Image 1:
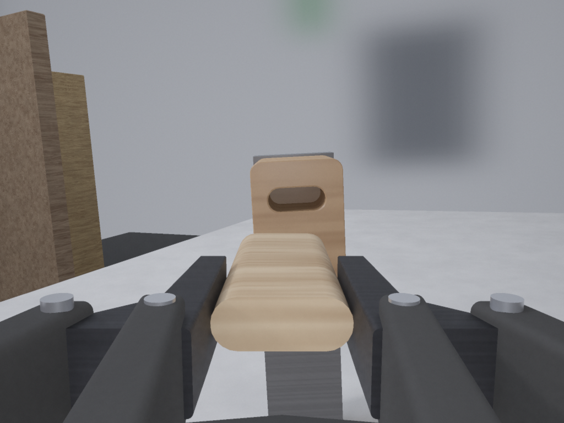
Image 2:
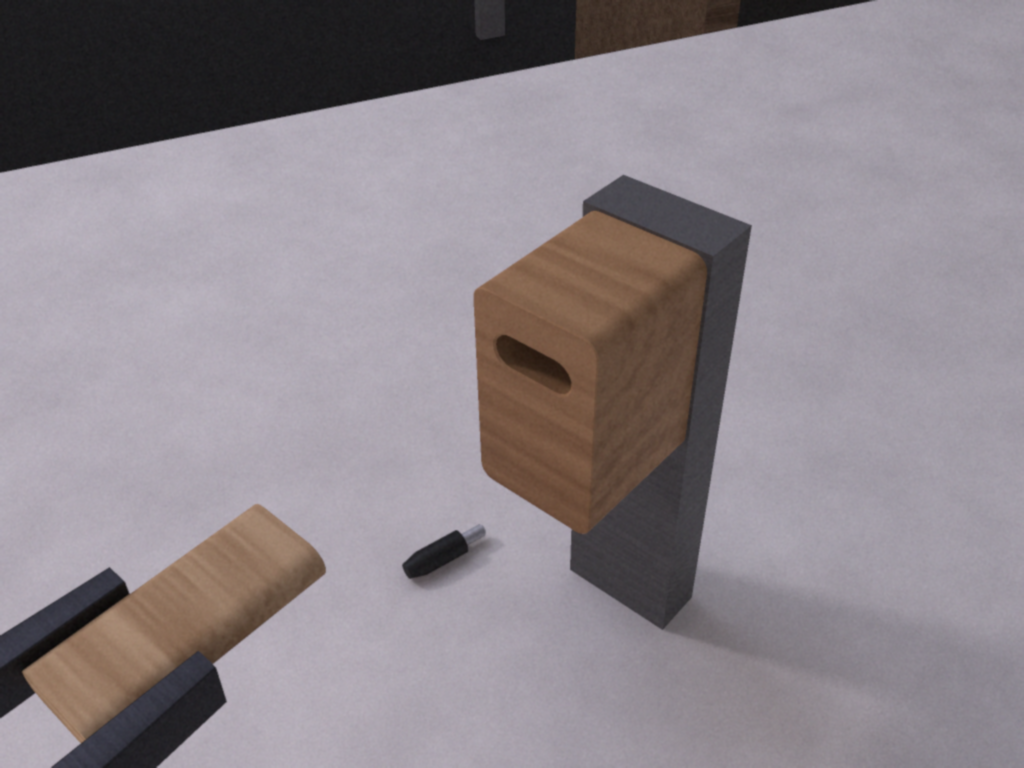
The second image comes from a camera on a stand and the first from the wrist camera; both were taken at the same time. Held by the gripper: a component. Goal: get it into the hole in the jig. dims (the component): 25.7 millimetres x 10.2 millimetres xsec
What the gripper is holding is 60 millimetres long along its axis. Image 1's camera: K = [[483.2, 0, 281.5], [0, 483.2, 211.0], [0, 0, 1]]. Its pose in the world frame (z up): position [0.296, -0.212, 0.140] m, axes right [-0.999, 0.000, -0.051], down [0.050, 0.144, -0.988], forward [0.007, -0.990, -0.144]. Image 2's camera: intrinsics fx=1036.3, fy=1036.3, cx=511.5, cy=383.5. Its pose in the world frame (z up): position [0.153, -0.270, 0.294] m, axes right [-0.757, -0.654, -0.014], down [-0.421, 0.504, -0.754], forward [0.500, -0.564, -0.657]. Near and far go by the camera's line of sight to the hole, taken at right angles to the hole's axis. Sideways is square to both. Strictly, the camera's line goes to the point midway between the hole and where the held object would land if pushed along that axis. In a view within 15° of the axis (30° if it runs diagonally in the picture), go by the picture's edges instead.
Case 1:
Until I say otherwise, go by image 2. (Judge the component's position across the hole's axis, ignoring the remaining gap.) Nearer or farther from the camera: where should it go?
nearer

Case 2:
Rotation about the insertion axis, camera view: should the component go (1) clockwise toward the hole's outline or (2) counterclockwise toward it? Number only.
2
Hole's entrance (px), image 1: (296, 199)
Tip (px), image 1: (281, 249)
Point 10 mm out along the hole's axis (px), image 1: (297, 202)
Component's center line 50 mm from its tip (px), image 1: (281, 305)
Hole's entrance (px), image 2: (531, 365)
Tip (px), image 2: (289, 538)
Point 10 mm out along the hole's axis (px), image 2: (507, 384)
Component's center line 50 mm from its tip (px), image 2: (101, 681)
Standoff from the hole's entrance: 79.6 mm
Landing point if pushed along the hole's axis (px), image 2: (511, 369)
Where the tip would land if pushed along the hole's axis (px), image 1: (281, 211)

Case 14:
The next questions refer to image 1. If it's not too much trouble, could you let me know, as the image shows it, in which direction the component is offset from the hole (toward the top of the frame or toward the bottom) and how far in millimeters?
Toward the bottom of the frame, 5.8 mm

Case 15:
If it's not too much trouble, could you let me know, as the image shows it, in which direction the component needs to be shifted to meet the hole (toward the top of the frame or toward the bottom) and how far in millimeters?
Toward the top of the frame, 5.8 mm
